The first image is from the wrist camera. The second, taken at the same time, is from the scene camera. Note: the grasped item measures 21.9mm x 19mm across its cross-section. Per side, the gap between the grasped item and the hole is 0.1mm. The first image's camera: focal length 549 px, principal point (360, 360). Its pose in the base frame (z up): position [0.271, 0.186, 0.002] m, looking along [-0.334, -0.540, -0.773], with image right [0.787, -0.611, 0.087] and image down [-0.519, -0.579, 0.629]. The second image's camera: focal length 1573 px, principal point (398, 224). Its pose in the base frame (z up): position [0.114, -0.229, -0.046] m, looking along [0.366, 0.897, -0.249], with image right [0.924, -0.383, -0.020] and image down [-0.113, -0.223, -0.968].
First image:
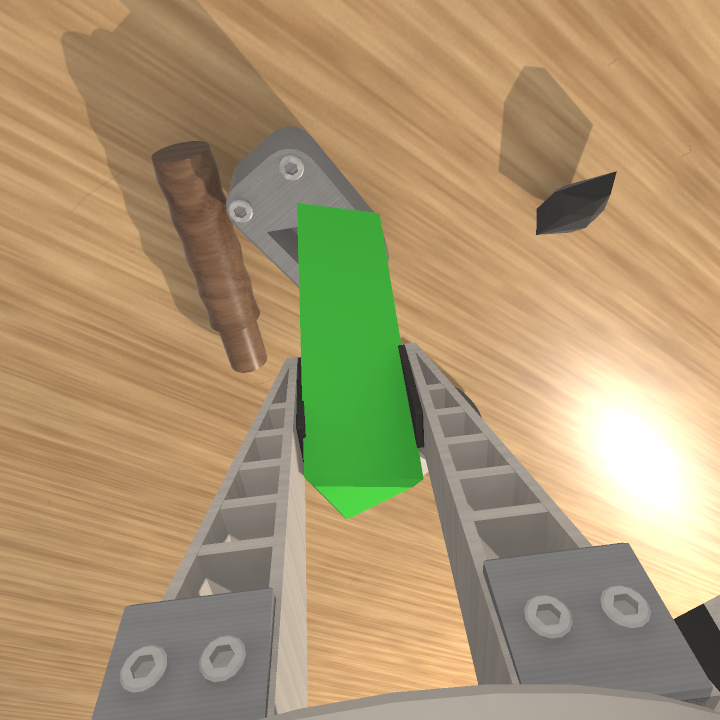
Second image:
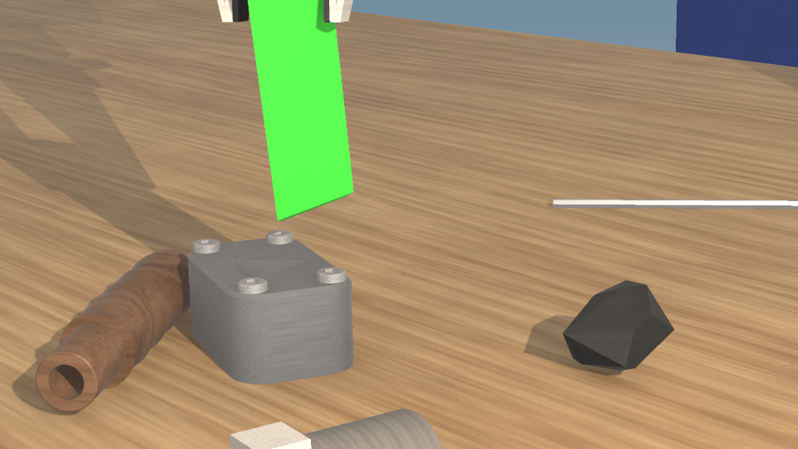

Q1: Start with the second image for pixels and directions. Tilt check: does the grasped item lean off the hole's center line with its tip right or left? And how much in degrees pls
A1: 5° right
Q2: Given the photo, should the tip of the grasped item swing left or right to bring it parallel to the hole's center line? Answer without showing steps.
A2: left
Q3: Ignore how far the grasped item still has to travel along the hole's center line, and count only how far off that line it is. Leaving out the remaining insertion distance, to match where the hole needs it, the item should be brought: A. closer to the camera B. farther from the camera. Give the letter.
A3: A
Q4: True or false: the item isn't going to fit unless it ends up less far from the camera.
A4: True
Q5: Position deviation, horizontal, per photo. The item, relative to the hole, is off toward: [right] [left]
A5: Right
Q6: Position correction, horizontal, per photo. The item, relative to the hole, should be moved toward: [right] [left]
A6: Left
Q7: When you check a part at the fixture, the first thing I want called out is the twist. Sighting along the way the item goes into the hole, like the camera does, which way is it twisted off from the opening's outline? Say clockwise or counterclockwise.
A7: clockwise
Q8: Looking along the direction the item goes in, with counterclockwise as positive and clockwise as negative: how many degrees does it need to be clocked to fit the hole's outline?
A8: 19°
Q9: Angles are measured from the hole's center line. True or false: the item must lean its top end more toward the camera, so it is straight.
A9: False
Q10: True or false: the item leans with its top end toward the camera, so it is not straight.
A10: True
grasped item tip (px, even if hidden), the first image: (334, 224)
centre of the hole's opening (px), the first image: (307, 245)
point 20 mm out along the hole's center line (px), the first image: (308, 279)
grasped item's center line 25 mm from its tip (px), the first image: (340, 291)
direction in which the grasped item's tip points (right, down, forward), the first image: [-0.09, -0.80, 0.59]
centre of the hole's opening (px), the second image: (258, 266)
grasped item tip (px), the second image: (303, 201)
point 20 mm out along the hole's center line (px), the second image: (254, 186)
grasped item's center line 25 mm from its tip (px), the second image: (291, 109)
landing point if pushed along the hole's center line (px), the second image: (305, 254)
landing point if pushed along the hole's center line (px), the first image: (331, 203)
